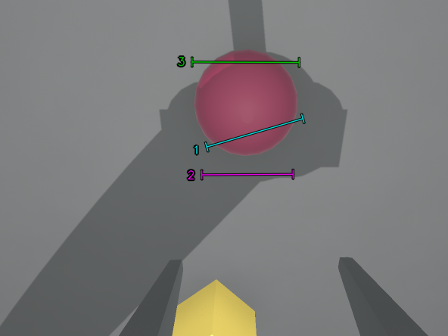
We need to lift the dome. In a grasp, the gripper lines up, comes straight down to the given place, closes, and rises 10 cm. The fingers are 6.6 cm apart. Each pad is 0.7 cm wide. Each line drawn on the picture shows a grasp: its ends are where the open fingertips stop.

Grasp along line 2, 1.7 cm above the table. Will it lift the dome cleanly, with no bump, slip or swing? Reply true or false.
false
